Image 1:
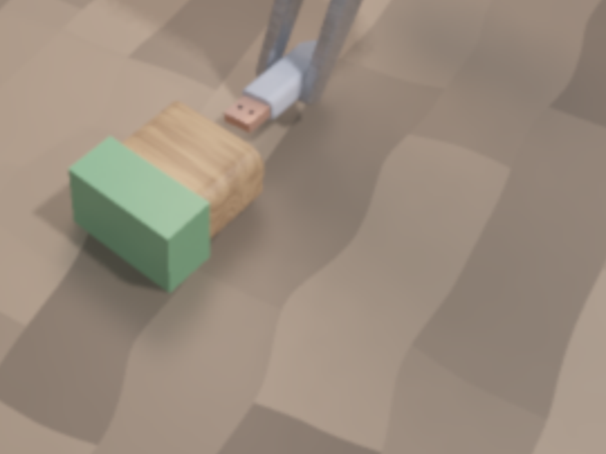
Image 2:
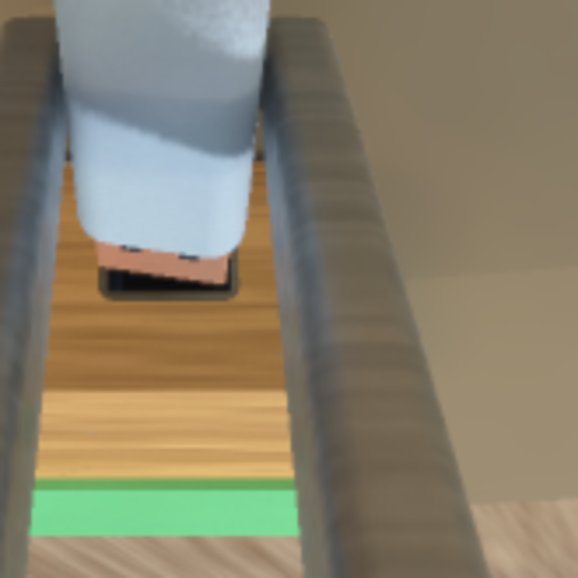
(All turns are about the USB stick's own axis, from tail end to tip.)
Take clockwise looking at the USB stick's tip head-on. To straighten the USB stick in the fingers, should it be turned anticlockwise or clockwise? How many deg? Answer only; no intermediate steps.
9 degrees clockwise
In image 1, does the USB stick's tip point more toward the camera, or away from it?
Toward
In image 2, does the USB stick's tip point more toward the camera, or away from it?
Away
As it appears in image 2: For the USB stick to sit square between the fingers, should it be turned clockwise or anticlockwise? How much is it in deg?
9 degrees anticlockwise
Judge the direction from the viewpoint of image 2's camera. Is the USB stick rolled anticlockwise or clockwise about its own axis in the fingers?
Clockwise
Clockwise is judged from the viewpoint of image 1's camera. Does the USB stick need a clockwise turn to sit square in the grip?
Yes
